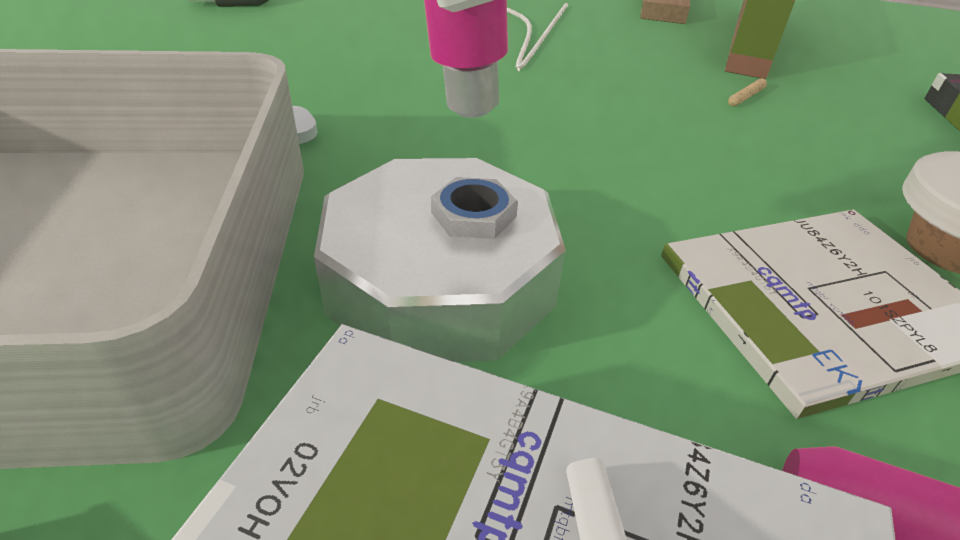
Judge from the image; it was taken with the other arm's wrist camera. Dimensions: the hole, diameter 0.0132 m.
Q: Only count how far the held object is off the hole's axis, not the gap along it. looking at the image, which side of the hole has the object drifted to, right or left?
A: left
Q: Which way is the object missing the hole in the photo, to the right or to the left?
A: It's missing it to the left.
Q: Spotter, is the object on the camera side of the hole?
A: Yes
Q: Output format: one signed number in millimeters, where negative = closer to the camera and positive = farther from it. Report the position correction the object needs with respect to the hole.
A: 1.3
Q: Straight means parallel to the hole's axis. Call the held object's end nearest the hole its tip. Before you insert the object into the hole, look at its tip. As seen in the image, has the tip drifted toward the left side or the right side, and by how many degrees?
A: The right side, 6 degrees
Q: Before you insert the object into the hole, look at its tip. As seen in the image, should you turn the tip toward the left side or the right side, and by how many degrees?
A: The left side, 6 degrees
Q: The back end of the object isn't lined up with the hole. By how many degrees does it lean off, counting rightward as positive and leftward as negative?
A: -6°
